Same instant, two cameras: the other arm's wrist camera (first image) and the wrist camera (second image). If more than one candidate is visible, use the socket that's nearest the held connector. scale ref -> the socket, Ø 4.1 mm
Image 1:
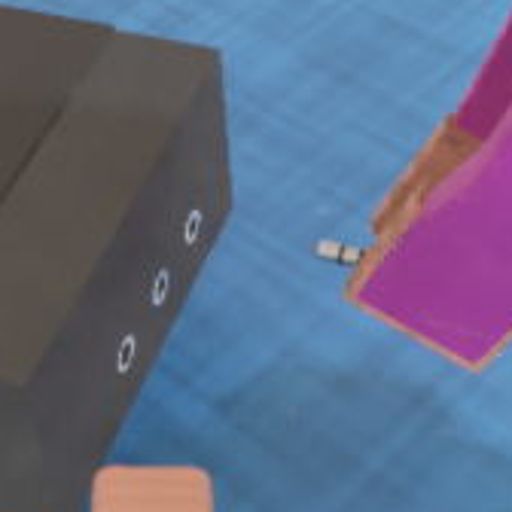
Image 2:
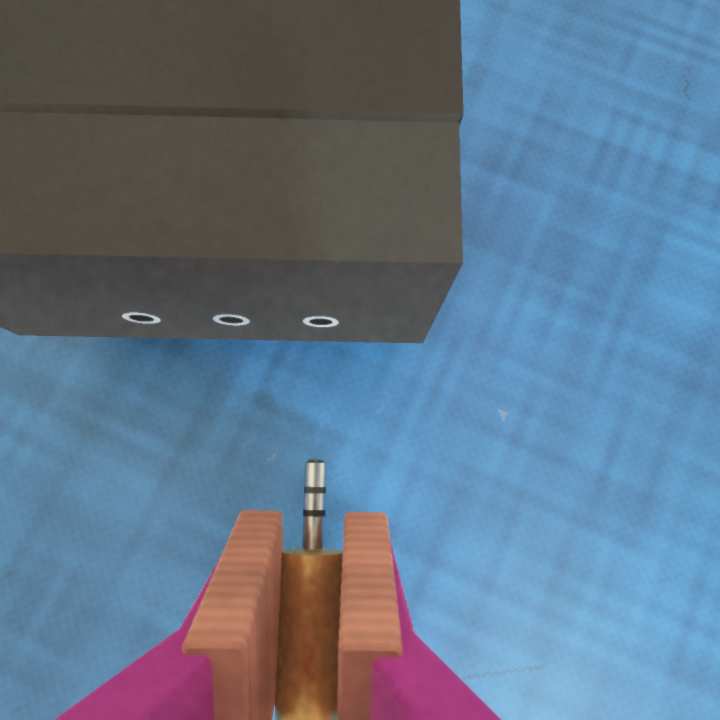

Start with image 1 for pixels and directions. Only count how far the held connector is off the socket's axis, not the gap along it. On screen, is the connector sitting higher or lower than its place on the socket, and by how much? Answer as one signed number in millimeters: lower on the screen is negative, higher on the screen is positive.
+1.1 mm

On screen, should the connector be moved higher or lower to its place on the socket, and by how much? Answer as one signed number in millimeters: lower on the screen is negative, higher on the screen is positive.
-1.1 mm

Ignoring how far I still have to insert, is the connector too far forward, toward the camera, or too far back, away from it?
It's too far forward.
